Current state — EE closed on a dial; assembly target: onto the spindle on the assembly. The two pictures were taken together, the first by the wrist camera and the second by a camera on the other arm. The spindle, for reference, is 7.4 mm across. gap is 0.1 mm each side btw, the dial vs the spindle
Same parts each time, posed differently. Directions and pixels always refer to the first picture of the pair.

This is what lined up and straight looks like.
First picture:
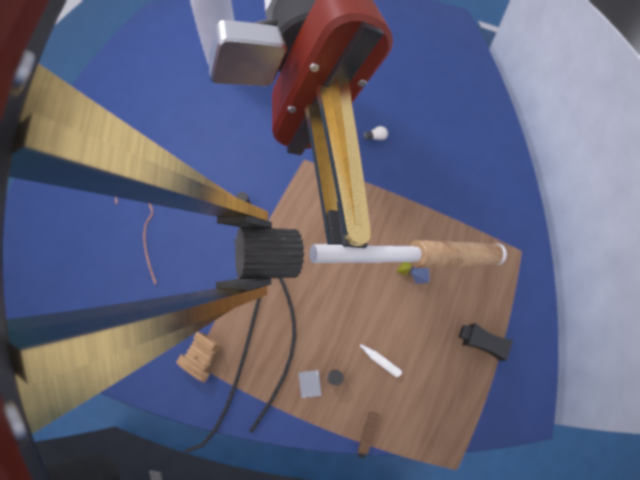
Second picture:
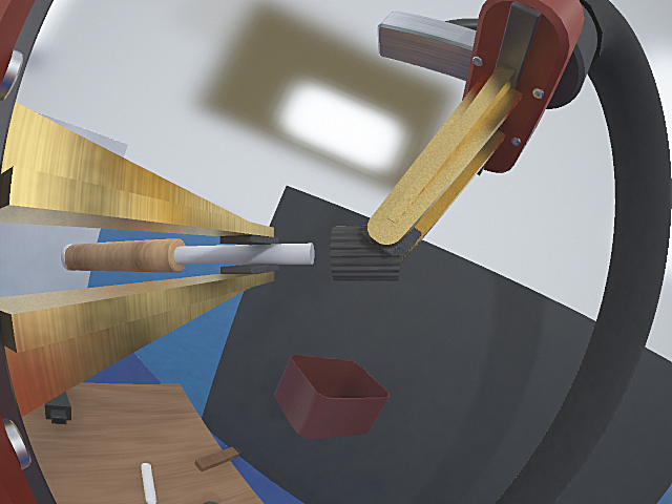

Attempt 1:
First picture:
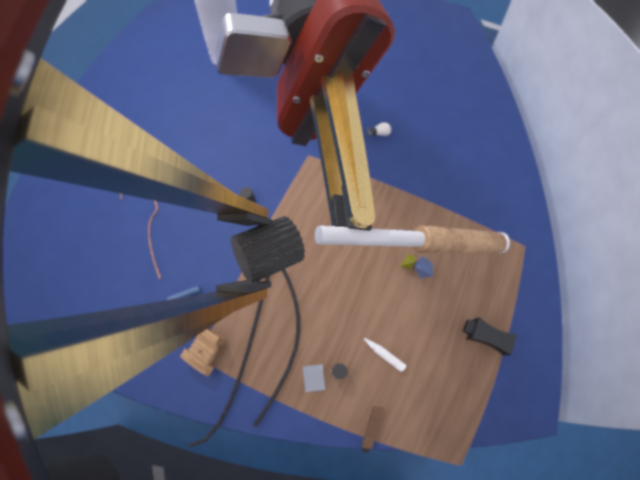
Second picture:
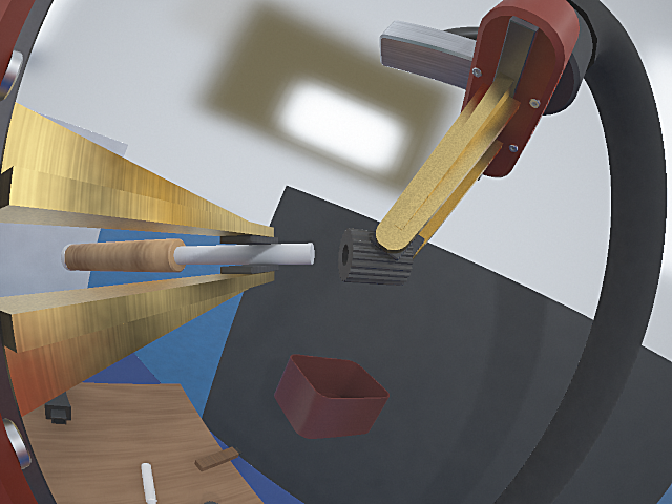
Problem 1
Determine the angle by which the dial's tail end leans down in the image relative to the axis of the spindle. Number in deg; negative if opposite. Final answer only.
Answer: +22
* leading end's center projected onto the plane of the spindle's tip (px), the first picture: [318, 239]
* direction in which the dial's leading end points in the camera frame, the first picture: [0.82, -0.37, 0.44]
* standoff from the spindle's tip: 0.0114 m

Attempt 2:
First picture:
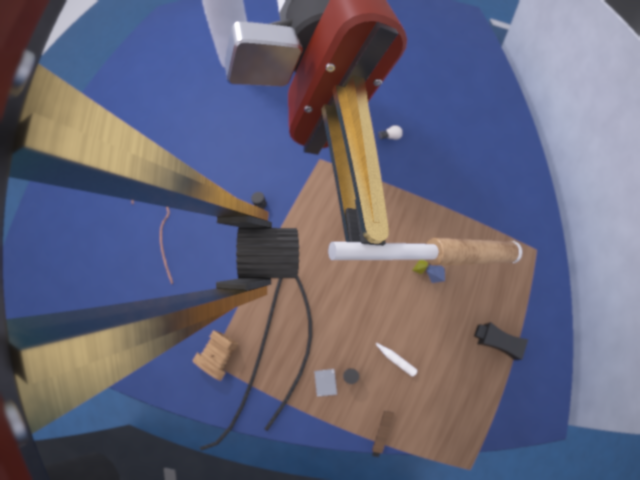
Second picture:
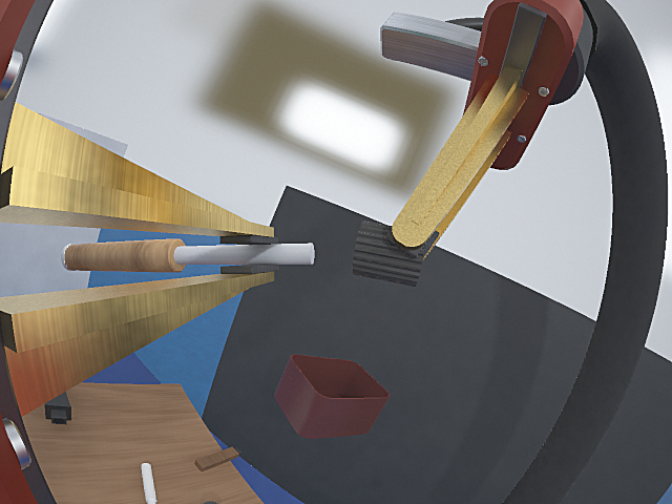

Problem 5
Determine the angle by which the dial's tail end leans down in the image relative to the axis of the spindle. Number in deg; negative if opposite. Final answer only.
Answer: 0
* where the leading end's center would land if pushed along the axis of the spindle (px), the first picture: [334, 253]
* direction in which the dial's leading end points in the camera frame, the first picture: [0.98, 0.01, 0.20]
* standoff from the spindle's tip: 0.0162 m

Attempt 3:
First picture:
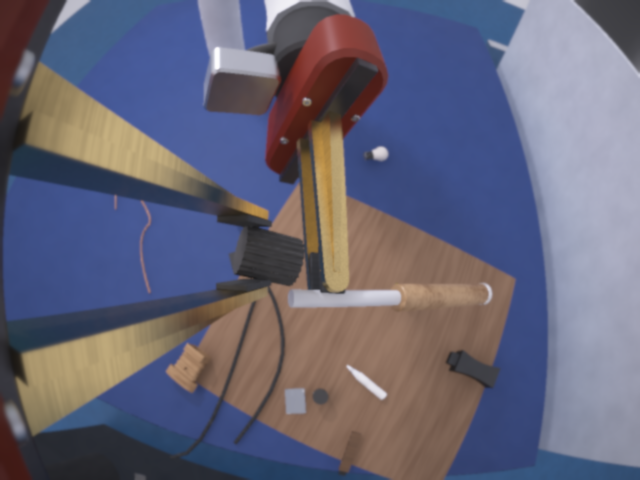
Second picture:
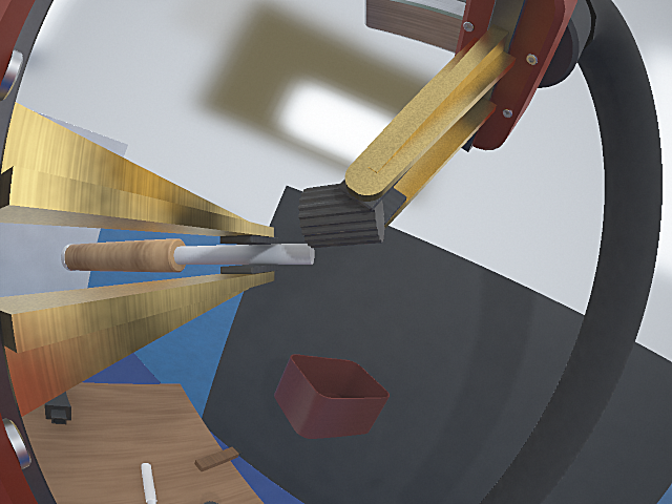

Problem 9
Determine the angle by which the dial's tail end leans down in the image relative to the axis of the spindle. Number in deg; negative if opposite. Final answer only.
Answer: -9
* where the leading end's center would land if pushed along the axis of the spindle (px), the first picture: [298, 262]
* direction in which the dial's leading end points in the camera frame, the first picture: [0.87, 0.24, 0.42]
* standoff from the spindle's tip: 0.0021 m
